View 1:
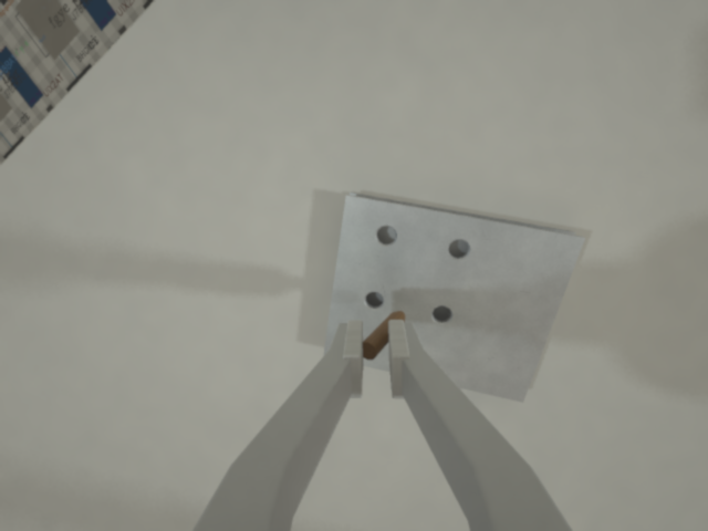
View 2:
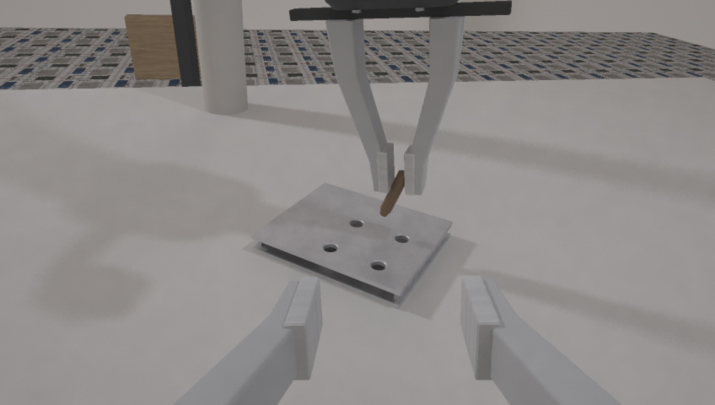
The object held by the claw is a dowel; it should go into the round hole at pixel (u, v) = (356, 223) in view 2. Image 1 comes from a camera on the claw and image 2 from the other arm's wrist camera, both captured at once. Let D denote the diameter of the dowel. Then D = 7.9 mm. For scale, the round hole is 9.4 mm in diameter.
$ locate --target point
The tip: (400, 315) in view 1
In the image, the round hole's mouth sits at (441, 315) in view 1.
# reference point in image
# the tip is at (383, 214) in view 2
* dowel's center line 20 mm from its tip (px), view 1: (383, 334)
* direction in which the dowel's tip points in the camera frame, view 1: [0.48, -0.29, 0.83]
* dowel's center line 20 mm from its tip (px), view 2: (395, 191)
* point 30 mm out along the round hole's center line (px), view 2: (358, 186)
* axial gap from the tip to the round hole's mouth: 16 mm
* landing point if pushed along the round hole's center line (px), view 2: (381, 233)
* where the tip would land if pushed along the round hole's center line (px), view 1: (402, 301)

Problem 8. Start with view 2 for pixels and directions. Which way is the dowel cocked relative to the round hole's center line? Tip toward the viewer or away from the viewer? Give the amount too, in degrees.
5 deg away

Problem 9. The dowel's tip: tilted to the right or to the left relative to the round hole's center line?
left

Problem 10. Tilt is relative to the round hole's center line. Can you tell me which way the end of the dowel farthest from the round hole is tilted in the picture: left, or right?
Right

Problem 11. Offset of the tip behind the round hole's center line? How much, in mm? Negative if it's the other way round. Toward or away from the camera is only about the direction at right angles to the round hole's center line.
-12

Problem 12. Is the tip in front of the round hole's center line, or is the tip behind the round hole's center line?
in front

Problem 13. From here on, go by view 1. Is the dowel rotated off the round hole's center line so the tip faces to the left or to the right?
right

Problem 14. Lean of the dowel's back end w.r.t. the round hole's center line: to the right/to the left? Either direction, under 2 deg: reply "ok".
left
